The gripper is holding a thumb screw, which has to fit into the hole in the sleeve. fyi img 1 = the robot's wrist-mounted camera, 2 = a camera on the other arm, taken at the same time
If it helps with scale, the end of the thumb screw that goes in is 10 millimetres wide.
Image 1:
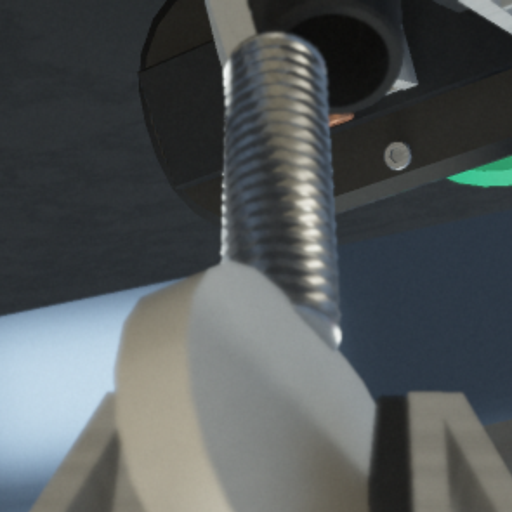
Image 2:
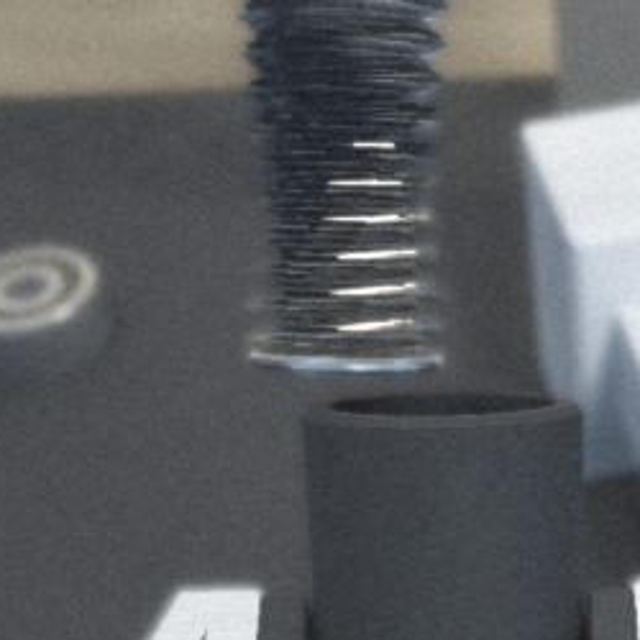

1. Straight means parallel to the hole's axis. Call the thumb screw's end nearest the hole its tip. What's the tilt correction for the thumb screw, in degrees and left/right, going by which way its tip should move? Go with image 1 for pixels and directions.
2.3° right
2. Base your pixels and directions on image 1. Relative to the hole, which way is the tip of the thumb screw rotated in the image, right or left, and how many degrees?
Left, 2.3 degrees
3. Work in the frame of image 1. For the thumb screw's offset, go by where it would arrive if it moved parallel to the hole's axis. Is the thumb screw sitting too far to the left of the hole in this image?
Yes
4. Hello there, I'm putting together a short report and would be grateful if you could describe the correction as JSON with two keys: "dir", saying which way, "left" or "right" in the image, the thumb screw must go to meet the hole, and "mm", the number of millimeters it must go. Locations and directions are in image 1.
{"dir": "right", "mm": 5.5}
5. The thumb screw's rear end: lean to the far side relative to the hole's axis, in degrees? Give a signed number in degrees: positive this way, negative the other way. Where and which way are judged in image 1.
-1.0
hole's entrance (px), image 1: [332, 63]
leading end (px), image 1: [275, 72]
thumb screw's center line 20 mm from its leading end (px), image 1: [279, 234]
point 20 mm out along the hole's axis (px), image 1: [332, 224]
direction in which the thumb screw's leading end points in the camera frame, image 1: [-0.03, -0.89, 0.45]
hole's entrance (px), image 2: [442, 403]
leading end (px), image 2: [346, 367]
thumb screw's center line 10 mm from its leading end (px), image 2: [344, 151]
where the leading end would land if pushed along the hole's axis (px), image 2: [347, 400]
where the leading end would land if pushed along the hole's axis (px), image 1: [275, 61]
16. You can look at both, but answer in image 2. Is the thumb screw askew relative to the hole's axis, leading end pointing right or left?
left
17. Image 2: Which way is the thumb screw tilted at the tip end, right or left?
Left
